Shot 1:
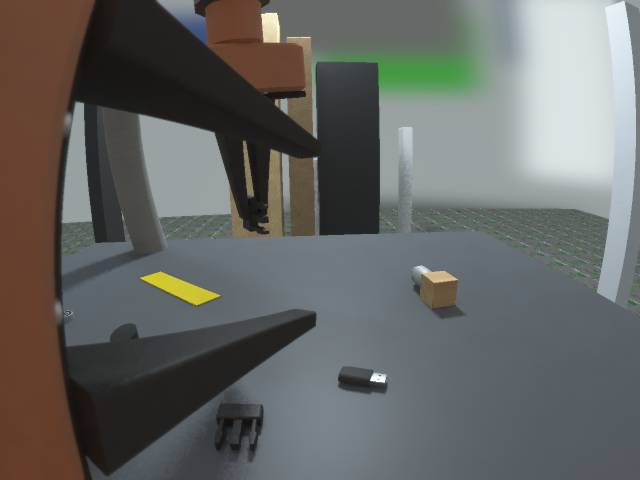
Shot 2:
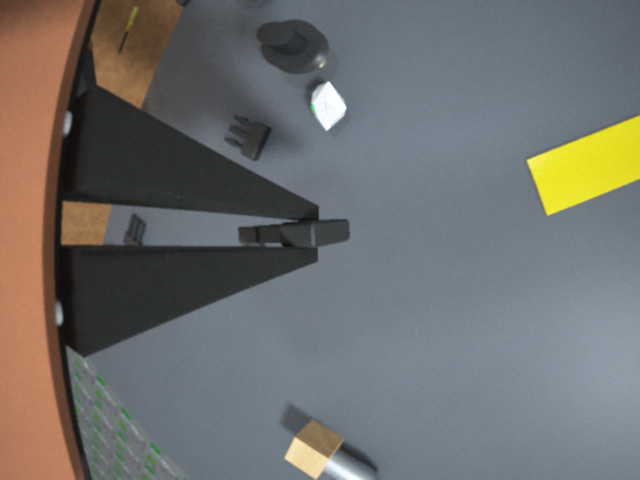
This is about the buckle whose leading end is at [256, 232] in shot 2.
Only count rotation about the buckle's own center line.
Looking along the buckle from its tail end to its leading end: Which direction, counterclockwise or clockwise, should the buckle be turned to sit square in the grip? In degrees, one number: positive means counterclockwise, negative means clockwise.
-6
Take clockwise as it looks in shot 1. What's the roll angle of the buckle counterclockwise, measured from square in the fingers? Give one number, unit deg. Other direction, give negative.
-6
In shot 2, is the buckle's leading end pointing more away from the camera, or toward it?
Away
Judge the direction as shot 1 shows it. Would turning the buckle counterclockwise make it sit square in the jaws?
Yes
